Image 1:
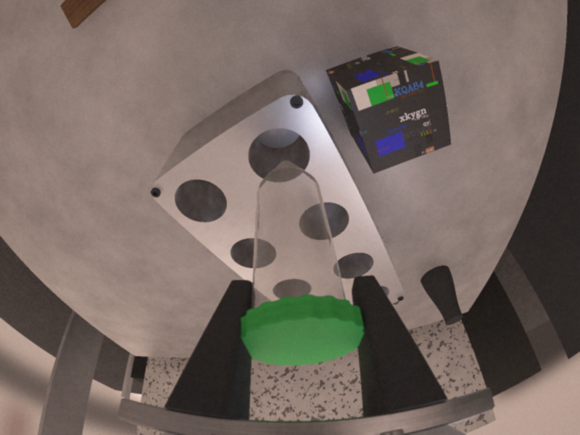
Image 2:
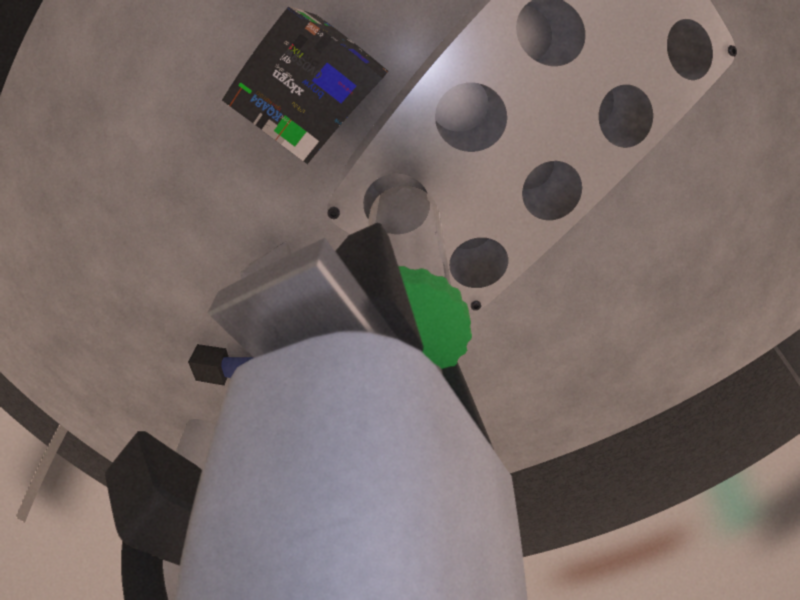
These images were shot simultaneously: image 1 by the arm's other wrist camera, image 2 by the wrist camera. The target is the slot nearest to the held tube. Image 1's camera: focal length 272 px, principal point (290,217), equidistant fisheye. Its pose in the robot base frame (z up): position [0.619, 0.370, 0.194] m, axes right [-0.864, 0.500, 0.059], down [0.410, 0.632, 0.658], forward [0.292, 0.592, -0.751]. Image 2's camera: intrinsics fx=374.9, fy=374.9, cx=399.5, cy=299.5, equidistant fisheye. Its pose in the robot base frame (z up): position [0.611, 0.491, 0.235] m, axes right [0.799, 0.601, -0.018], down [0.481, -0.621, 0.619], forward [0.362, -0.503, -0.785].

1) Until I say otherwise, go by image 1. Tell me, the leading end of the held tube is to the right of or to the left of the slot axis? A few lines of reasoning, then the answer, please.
Tip at (286,166), slot at (279,156)
Gap along the axis ≈ 0.2 mm
Pushed straight in, it lands at (286,166)
Its miss has a component of 6.2 px to the right
Scale that way ≈ 1.91 px/mm
Offset = 6.2 / 1.91 = 3.2 mm
So: right

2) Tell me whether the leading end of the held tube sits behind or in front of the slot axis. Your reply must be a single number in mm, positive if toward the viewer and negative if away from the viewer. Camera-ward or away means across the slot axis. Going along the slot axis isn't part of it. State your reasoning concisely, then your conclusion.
Image 1: tip at (286,166), slot at (279,156)
Image 2: tip at (405,194), slot at (396,205)
Let g be the gap along the axis, d the offset away from image 1's camera, and s the offset to the right in image 1
s ≈ 3.2 mm
In image 1 it looks 5.3 mm out along the axis: 0.48 g + 0.88 d - 0.02 s = 5.3
In image 2 it looks -5.2 mm out along the axis: 0.4 g - 0.45 d - 0.8 s = -5.2
Solving: g = 0.2 mm, d = 6.0 mm
So: -6.0
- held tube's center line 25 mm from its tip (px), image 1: (288,194)
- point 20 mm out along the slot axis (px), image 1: (280,177)
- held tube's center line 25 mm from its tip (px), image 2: (404,217)
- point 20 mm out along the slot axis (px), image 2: (395,223)
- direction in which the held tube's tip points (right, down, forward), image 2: [0.02, -0.62, 0.78]
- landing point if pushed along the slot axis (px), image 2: (405,194)
